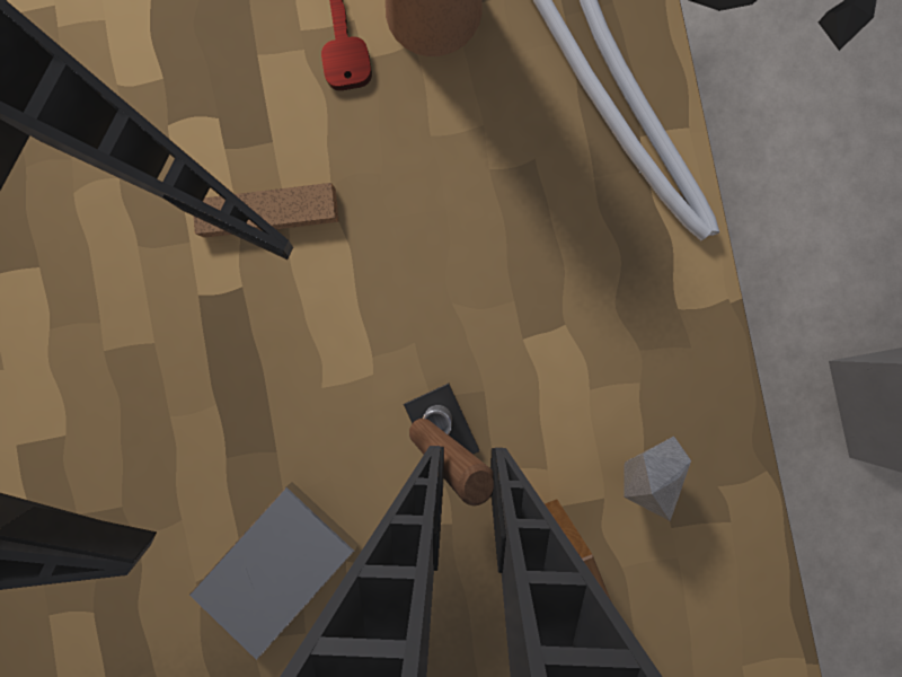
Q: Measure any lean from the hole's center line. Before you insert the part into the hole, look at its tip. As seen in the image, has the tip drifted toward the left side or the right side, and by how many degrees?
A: The left side, 21 degrees
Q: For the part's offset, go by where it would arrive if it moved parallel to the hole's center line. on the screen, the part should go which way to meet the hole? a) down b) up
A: a
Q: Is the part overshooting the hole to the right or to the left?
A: left
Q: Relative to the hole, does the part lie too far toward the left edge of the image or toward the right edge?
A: It lies too far toward the left edge.
